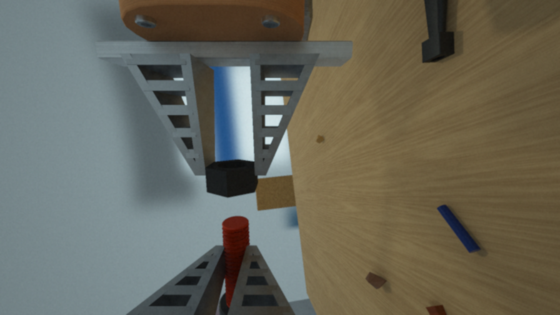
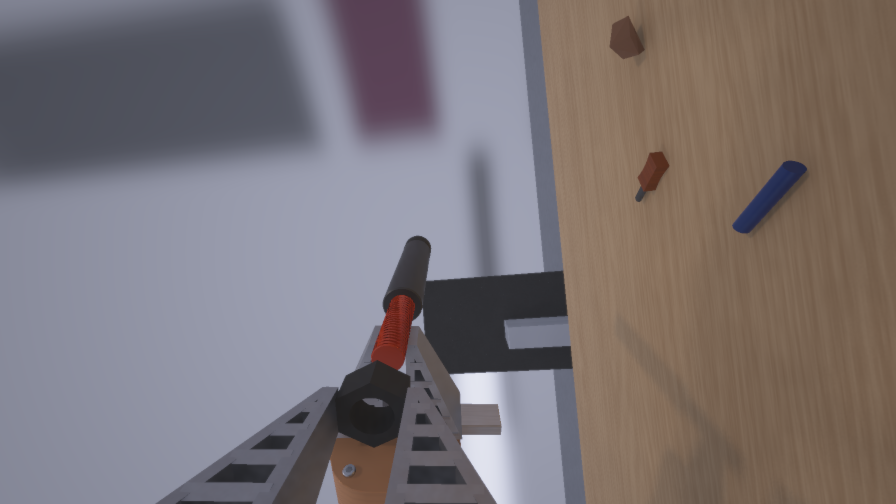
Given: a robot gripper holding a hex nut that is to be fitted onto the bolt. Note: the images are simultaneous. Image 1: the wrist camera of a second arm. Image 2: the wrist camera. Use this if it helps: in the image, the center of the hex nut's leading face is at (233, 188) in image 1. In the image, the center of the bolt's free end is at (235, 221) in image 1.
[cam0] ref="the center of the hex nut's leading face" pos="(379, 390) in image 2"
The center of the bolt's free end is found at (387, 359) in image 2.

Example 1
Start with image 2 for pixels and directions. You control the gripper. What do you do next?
It's lined up and straight, so slide it straight on.
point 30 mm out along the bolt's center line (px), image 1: (232, 154)
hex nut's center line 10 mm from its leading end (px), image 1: (232, 165)
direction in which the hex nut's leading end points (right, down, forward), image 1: [0.00, 0.98, 0.19]
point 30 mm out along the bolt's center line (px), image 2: (368, 429)
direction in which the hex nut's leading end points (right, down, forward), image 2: [0.00, -0.31, 0.95]
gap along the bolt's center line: 15 mm
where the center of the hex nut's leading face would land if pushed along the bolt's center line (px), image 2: (387, 359)
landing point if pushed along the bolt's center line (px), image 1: (235, 221)
